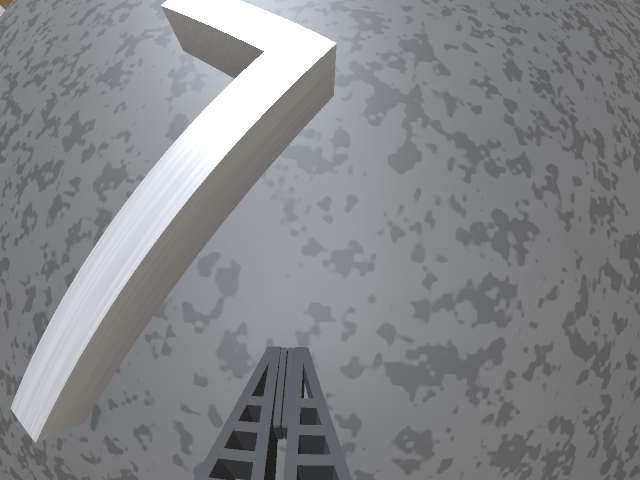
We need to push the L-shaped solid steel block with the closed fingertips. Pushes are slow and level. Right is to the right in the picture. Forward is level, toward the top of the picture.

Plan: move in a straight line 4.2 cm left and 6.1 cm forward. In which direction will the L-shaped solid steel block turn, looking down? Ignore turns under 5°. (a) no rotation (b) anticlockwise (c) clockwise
a

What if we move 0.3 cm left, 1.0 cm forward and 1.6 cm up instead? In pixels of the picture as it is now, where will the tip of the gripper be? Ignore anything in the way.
(271, 328)

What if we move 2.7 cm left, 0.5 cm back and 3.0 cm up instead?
(168, 389)

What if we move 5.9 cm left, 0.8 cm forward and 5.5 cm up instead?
(1, 324)
